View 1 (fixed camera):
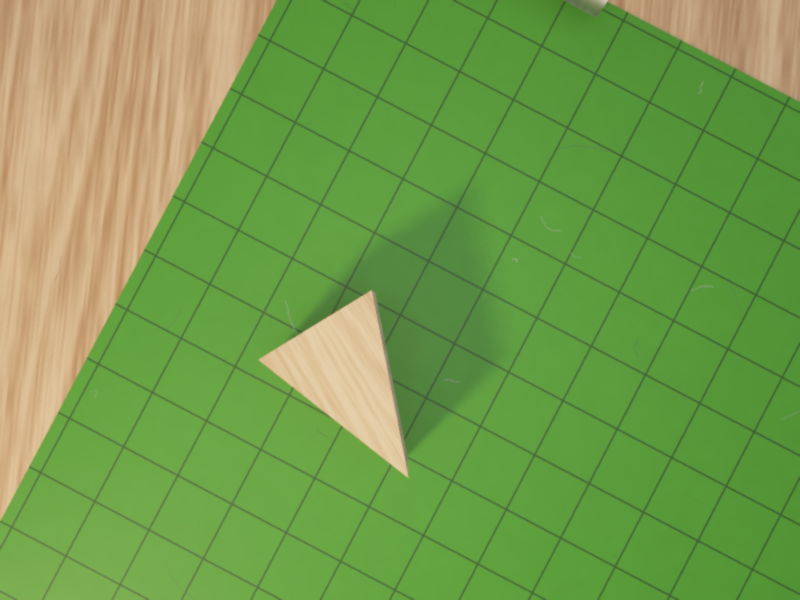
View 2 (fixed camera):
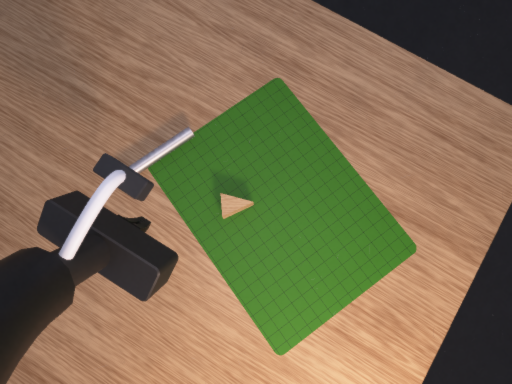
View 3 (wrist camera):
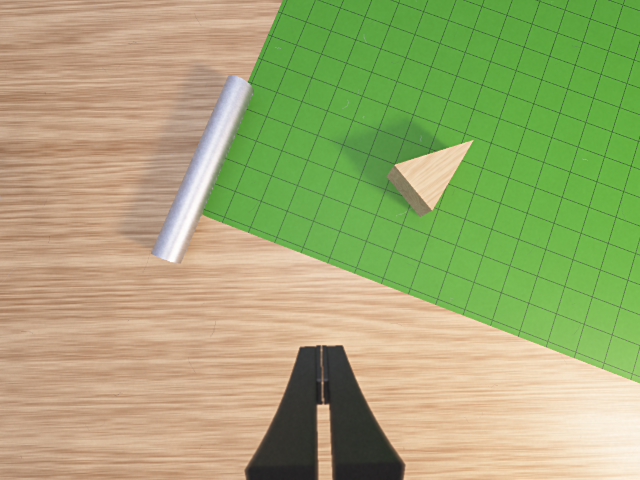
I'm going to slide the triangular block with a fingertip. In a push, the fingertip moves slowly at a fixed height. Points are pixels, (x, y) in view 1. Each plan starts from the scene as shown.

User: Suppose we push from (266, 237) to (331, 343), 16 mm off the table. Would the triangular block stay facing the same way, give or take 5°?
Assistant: Yes

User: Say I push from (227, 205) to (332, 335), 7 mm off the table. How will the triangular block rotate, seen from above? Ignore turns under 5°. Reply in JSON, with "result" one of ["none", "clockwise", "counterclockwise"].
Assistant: {"result": "none"}

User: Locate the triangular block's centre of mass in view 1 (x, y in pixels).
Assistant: (349, 371)

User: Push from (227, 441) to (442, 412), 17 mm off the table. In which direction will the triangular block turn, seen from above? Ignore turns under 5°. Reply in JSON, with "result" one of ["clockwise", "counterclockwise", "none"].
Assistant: {"result": "counterclockwise"}

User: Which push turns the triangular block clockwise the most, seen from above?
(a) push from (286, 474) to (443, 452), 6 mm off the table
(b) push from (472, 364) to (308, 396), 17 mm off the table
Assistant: (b)

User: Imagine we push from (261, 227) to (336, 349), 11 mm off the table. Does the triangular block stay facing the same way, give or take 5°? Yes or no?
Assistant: Yes

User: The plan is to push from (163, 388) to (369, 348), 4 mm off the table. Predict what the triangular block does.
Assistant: It slides, and turns clockwise by about 40° (seen from above).

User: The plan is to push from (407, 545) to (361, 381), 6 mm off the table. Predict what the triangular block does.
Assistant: It slides, and turns counterclockwise by about 25° (seen from above).

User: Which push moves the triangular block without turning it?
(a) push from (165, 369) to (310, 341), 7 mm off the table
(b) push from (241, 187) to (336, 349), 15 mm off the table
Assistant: (b)
